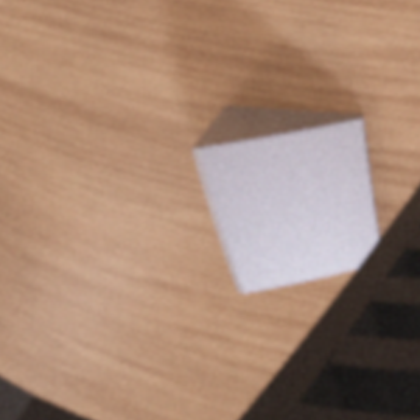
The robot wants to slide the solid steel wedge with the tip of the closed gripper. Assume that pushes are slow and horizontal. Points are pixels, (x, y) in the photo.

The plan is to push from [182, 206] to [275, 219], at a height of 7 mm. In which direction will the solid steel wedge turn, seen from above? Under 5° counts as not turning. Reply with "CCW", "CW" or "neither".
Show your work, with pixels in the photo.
In the photo, it goes mostly right.
The center of mass is at [281, 201].
The push's line passes below the center of mass.
Pushing right, below the center of mass, turns it counterclockwise.
Answer: CCW
